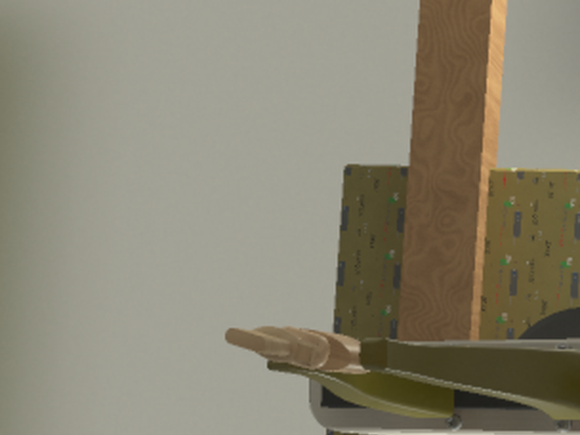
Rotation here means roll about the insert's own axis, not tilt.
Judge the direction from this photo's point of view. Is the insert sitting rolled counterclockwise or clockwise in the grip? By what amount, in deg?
Clockwise, 16°

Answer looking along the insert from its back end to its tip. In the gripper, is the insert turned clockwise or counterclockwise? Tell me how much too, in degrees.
Counterclockwise, 16°

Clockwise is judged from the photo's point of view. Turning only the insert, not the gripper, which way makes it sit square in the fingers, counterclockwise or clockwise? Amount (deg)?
Counterclockwise, 16°

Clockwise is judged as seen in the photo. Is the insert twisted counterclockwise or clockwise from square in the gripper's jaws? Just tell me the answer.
Clockwise
